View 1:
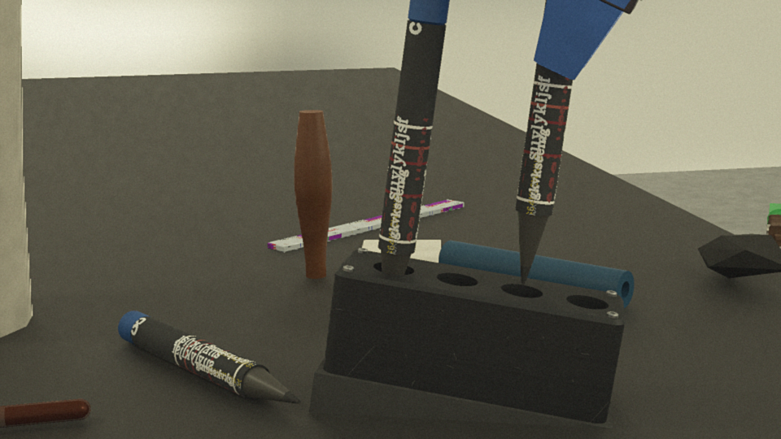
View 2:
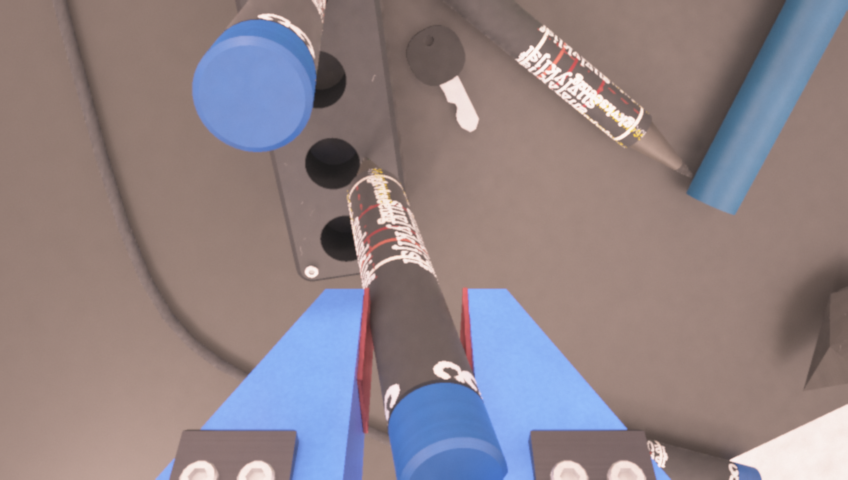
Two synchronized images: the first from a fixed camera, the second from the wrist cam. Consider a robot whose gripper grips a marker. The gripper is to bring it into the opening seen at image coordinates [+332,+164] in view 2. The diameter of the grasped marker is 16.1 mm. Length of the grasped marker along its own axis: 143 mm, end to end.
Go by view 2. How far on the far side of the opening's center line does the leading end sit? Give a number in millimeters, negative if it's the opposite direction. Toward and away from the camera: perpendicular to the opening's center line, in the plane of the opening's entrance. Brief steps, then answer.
View 2: leading end at (365, 159), opening at (332, 164)
View 1: leading end at (523, 283), opening at (521, 290)
Let g be the gap along the axis, d the offset away from view 2's camera, and s the offset to the right in view 2
s ≈ 10.7 mm
In view 2 it looks -2.1 mm out along the axis: 0.36 g + 0.93 d - 0.06 s = -2.1
In view 1 it looks 3.3 mm out along the axis: 0.96 g - 0.04 d + 0.28 s = 3.3
Solving: g = 0.2 mm, d = -1.7 mm
Answer: -1.7

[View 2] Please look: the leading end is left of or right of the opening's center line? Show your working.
Leading end at (365, 159), opening at (332, 164)
Gap along the axis ≈ 0.2 mm
Pushed straight in, it lands at (365, 158)
Its miss has a component of 32.9 px right
Scale that way ≈ 3.08 px/mm
Offset = 32.9 / 3.08 = 10.7 mm
Answer: right

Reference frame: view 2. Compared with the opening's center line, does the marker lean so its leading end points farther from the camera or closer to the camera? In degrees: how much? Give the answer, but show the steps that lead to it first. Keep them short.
Leading end at (365, 159)
50 mm back along its center line: (382, 221)
If it were straight, that would be at (371, 225)
The difference has a component of 4.0 px closer to the camera
At about 3.44 px/mm, that's 4.0 / 3.44 = 1.2 mm
Its tail end leans asin(1.2 / 50) = 1° that way, so its leading end points farther from the camera
Answer: 1° farther

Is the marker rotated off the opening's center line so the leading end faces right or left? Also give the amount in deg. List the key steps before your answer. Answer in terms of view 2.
Leading end at (365, 159)
50 mm back along its center line: (382, 221)
If it were straight, that would be at (371, 225)
The difference has a component of 11.3 px right
At about 3.82 px/mm, that's 11.3 / 3.82 = 3.0 mm
Its tail end leans asin(3.0 / 50) = 3° that way, so its leading end points left
Answer: 3° left

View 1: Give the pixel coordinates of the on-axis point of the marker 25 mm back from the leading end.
(531, 226)

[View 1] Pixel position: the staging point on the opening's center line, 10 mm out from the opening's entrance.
(525, 268)

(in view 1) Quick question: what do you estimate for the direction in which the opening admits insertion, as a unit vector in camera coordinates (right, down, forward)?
[-0.13, 0.96, 0.24]

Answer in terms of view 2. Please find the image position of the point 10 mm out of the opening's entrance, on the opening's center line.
(332, 175)

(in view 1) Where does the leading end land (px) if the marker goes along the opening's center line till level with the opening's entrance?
(523, 283)

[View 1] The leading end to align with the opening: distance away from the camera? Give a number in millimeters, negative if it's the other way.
-10.8

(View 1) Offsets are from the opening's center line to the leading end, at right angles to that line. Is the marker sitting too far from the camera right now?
Yes
